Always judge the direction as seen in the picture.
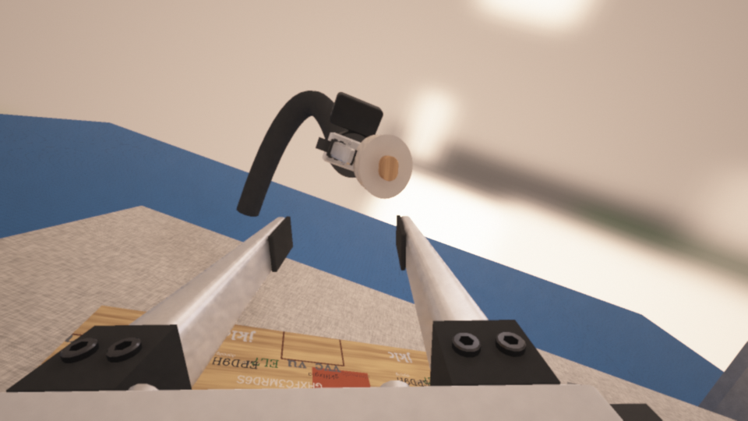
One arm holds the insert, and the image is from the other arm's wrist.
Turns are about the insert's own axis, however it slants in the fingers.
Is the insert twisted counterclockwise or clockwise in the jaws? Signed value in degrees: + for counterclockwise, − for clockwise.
18
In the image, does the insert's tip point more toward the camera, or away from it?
toward
